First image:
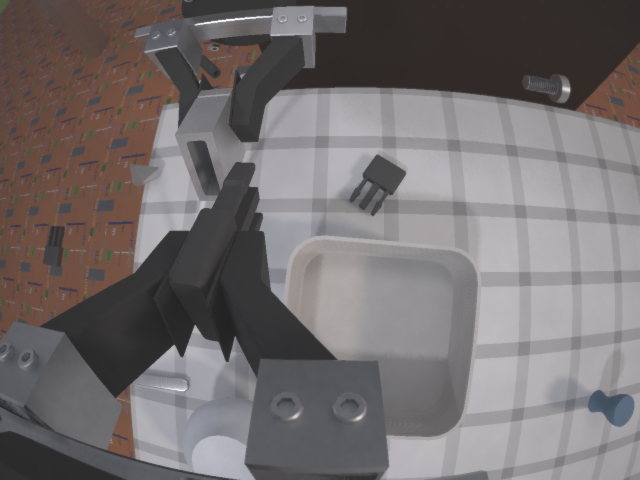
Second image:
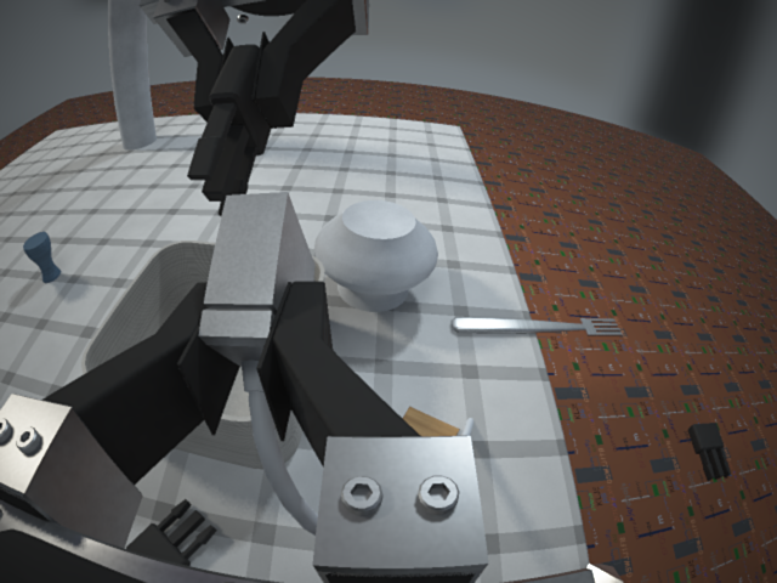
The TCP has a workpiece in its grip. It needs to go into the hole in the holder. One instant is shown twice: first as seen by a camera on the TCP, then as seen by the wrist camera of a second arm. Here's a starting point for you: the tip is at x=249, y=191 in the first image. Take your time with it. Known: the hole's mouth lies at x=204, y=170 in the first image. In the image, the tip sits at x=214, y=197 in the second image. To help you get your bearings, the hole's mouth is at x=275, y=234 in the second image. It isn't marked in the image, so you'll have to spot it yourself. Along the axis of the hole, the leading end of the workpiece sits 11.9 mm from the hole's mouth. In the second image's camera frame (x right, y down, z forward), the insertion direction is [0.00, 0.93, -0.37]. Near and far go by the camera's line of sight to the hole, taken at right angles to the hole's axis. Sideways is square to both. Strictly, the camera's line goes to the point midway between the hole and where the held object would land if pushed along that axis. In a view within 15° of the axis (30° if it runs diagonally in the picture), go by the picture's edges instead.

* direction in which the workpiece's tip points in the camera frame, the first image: [0.11, -0.75, 0.66]
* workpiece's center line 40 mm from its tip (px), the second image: x=252, y=89
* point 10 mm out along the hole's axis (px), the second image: x=281, y=200

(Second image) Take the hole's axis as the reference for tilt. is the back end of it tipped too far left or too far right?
right

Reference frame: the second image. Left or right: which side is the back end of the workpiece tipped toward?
Right
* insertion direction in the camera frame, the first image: [0.02, -0.82, 0.57]

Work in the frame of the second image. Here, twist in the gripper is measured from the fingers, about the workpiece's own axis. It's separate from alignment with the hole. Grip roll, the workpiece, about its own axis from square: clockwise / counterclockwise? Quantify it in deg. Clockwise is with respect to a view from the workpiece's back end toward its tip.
0 degrees

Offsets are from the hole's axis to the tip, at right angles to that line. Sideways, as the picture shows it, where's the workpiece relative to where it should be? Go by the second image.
Too far left

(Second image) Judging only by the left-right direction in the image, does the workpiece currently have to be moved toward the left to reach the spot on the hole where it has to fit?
No
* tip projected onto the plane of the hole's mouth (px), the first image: x=255, y=167
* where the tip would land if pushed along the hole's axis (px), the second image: x=205, y=236

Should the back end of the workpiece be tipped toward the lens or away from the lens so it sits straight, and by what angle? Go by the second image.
Away from the lens, 8°
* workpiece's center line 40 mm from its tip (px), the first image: x=209, y=295

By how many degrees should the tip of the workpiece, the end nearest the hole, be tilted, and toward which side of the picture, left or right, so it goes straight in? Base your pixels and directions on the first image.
7° to the left

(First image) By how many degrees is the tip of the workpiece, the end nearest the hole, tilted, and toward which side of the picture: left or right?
7° to the right

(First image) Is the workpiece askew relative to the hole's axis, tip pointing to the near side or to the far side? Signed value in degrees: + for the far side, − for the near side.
3

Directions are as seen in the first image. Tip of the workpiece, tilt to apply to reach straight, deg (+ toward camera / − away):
3°
